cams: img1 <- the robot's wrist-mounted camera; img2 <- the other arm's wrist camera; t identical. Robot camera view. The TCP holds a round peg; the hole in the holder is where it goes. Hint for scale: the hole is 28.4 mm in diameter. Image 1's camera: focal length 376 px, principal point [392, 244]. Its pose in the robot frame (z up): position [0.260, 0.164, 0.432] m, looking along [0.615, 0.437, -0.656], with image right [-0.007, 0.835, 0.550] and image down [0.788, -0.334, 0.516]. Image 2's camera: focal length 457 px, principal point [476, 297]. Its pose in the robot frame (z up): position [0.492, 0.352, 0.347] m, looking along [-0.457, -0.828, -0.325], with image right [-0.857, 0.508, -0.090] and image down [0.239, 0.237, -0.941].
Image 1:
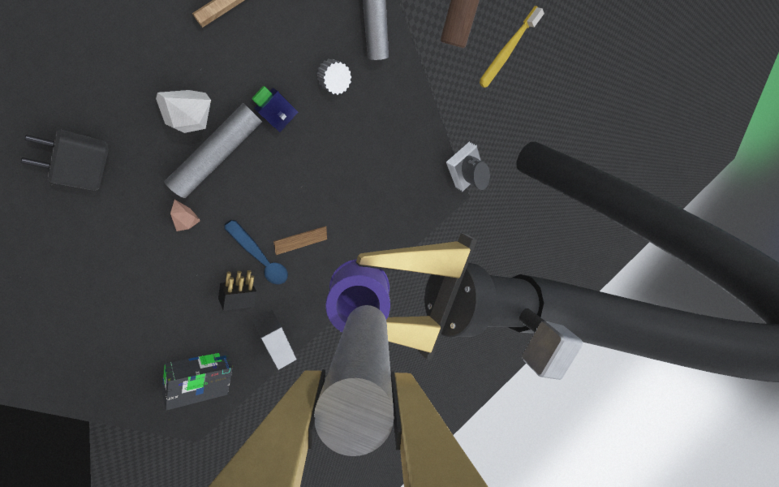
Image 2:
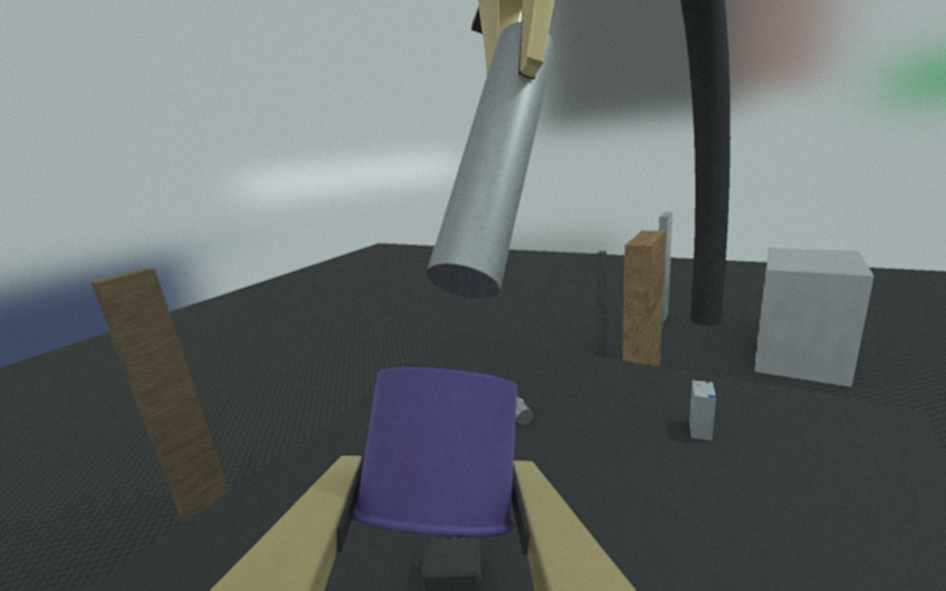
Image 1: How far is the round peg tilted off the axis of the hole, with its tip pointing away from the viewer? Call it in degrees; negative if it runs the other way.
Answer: 9
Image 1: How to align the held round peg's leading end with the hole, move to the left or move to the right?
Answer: Left
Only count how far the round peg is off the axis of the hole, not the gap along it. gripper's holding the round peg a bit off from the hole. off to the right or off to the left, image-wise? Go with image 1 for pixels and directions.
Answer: to the right
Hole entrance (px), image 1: [358, 306]
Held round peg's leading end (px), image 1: [366, 325]
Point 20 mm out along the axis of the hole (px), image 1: [357, 318]
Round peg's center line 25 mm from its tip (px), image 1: [364, 337]
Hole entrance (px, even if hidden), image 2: [447, 380]
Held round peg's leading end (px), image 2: [463, 282]
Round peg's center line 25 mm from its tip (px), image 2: [480, 215]
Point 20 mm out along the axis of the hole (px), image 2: [454, 316]
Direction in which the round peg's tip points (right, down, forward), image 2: [-0.22, 0.89, -0.39]
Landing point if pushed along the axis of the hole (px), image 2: [453, 378]
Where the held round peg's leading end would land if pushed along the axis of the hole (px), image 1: [366, 306]
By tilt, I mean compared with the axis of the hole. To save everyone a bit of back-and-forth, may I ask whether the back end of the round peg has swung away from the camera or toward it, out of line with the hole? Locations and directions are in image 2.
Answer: Away
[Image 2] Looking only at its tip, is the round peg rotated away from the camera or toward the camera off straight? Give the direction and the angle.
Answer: Toward the camera, 4°
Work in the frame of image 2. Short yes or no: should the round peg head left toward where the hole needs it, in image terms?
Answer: Yes
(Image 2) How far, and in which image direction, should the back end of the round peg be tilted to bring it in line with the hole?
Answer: 8° to the left
